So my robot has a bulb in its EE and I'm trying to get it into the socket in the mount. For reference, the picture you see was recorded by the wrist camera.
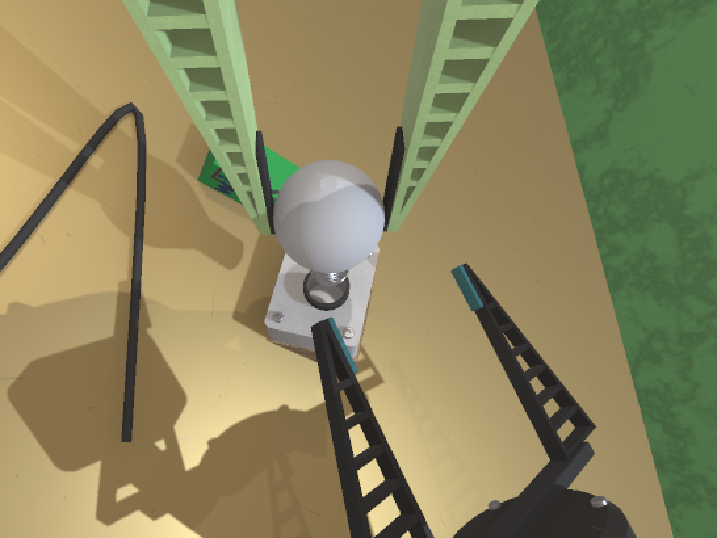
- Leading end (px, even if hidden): (329, 269)
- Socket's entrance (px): (326, 285)
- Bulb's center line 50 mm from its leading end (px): (328, 199)
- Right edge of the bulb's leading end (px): (347, 269)
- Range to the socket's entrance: 21.3 cm
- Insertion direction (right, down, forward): [0.02, 0.39, 0.92]
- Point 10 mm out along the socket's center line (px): (326, 275)
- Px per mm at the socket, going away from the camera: 2.0
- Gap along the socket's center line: 0.0133 m
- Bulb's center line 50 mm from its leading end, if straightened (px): (330, 200)
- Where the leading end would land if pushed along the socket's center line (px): (329, 282)
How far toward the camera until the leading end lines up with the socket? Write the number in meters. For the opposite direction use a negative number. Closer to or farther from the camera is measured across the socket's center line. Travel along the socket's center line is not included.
0.0015
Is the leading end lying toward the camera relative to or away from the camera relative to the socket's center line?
Away
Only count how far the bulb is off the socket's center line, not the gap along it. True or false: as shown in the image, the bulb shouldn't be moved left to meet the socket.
False
